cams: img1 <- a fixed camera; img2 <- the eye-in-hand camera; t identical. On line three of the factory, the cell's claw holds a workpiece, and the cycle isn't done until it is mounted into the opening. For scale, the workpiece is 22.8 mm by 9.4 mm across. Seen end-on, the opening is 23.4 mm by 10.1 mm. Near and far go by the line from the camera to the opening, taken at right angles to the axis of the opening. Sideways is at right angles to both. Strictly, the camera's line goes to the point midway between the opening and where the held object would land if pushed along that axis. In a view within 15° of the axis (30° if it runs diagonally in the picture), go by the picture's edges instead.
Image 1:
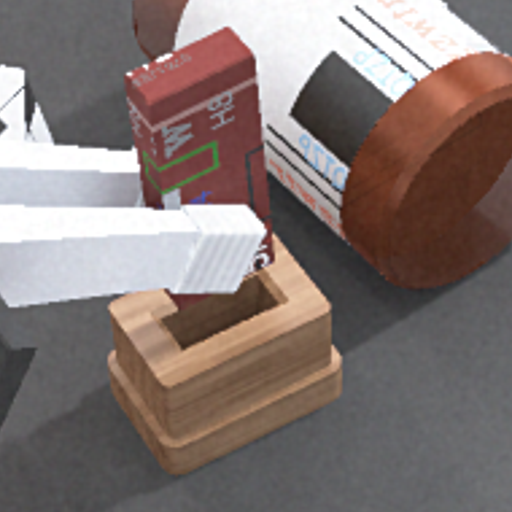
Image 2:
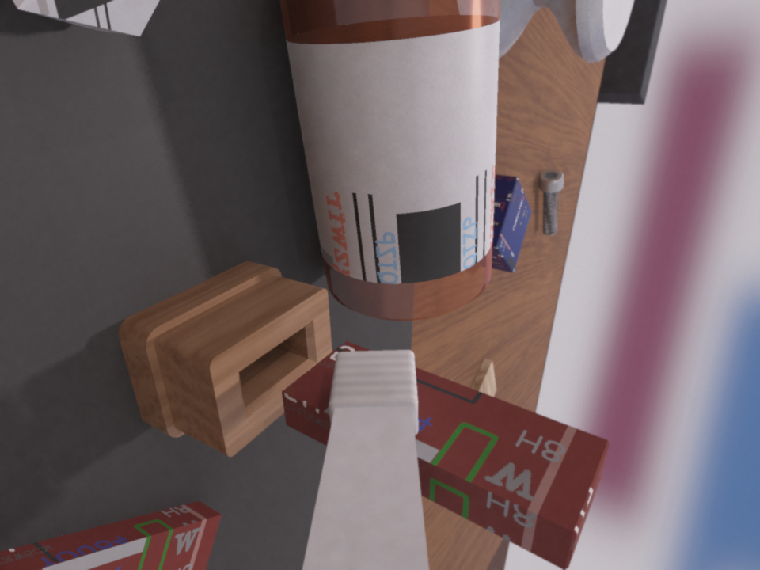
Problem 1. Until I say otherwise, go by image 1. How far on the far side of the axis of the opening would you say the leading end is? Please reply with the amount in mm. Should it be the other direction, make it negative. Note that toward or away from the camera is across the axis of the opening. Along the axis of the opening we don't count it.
0.0
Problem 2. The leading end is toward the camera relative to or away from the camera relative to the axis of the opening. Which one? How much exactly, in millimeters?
0.0 mm
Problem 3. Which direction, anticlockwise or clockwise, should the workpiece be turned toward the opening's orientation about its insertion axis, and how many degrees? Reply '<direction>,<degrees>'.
clockwise,1.7
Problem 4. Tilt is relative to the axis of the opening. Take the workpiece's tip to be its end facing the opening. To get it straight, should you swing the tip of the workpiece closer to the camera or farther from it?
closer
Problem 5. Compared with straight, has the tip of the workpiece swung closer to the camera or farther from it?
farther
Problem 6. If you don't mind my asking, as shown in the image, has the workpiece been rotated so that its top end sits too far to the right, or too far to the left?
Its top end sits 1.6° too far to the left.
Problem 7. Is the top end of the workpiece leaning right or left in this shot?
Left.
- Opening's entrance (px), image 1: [219, 306]
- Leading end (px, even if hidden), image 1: [216, 273]
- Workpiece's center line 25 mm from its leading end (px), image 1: [206, 194]
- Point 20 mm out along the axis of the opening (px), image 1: [214, 243]
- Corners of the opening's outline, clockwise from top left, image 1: [159, 313], [256, 269], [279, 299], [182, 345]
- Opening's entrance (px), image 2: [281, 366]
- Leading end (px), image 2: [316, 380]
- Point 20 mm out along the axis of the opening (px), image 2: [348, 392]
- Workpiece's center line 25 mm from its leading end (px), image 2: [407, 420]
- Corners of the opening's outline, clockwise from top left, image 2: [243, 374], [309, 327], [313, 360], [249, 410]
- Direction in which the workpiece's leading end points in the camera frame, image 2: [-0.83, -0.25, 0.50]
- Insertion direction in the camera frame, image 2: [-0.85, -0.21, 0.48]
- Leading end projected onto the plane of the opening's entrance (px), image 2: [281, 366]
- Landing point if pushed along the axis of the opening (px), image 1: [219, 306]
